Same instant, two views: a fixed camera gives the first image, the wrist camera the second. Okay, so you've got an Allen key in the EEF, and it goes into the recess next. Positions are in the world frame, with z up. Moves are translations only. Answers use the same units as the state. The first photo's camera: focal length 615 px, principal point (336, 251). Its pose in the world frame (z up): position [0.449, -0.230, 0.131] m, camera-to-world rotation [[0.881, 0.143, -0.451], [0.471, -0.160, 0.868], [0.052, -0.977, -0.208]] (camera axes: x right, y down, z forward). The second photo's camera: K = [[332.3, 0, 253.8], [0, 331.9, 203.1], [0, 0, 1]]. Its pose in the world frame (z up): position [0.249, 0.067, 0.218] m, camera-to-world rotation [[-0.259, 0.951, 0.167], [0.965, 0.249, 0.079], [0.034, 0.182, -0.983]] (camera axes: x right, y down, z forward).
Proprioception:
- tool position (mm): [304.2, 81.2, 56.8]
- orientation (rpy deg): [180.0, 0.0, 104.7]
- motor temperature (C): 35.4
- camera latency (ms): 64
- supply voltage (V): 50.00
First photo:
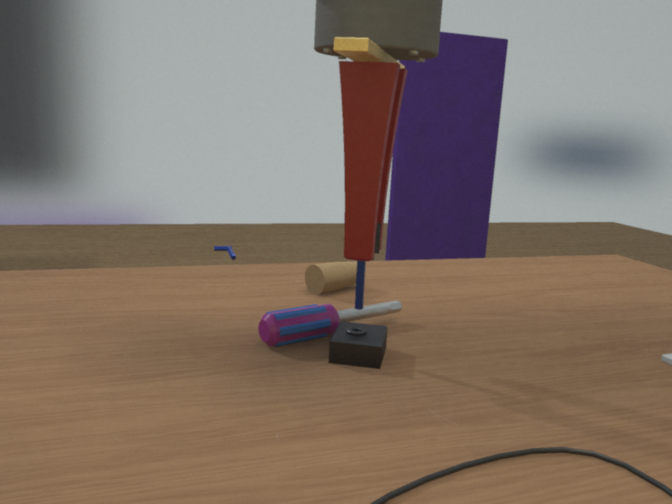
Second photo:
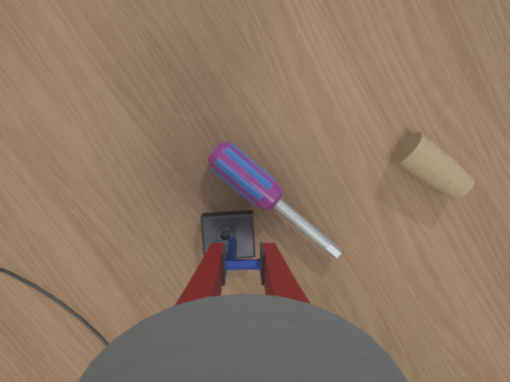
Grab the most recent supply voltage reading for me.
50.00 V
